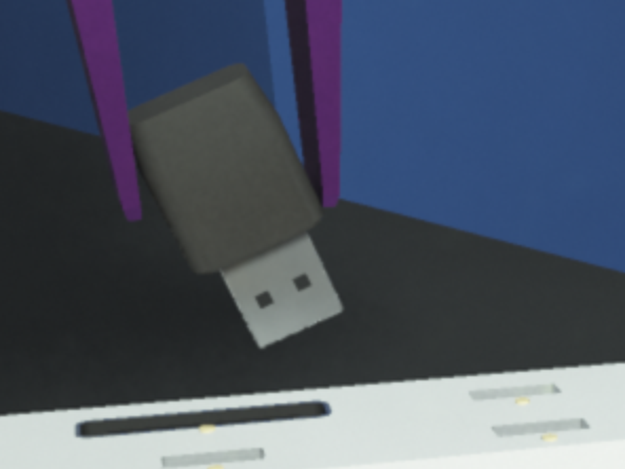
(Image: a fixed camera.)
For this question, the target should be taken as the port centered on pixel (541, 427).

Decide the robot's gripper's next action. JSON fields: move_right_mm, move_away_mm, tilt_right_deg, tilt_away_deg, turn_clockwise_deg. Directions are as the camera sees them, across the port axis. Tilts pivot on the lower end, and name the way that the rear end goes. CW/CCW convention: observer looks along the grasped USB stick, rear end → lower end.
{"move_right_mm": 30.1, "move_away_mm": -11.0, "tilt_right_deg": 19, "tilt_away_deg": 10, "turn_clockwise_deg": 3}

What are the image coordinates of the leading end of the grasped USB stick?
(299, 324)

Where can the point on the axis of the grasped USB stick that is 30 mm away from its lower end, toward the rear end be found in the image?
(191, 106)

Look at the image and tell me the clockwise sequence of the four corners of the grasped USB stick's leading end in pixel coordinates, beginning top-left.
(254, 338), (337, 299), (344, 310), (260, 349)

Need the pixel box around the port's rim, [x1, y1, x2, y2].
[490, 417, 591, 437]

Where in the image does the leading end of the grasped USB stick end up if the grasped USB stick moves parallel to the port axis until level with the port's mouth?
(309, 414)
